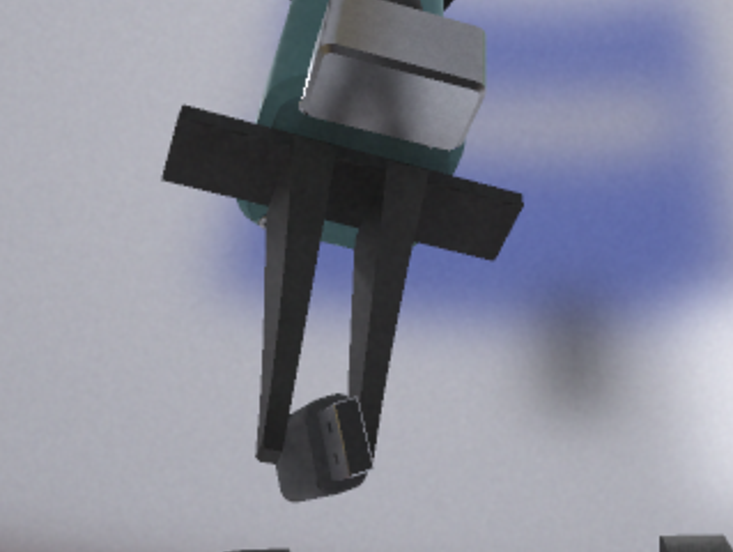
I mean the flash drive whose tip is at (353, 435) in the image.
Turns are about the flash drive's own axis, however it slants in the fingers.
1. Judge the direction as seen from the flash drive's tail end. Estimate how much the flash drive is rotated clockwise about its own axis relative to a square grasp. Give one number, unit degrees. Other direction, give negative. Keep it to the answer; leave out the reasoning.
26
